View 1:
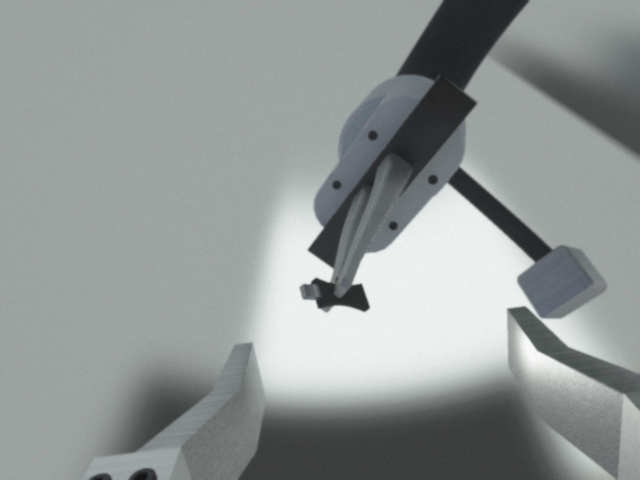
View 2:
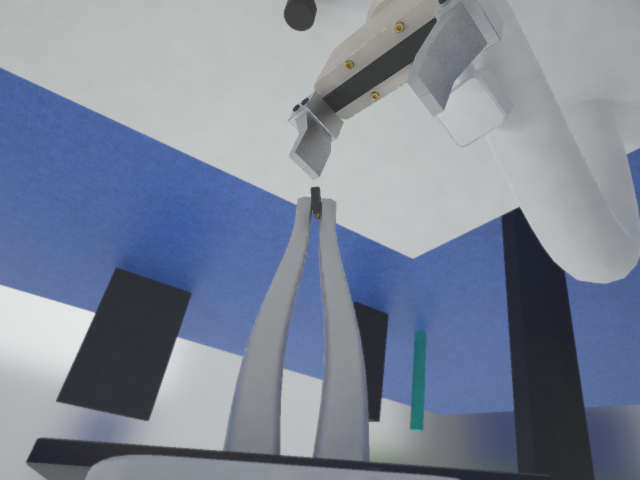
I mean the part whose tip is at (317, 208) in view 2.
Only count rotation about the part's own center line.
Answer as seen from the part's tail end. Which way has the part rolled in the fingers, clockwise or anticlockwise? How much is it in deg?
10° anticlockwise
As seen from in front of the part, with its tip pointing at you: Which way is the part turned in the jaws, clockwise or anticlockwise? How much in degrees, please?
10° clockwise
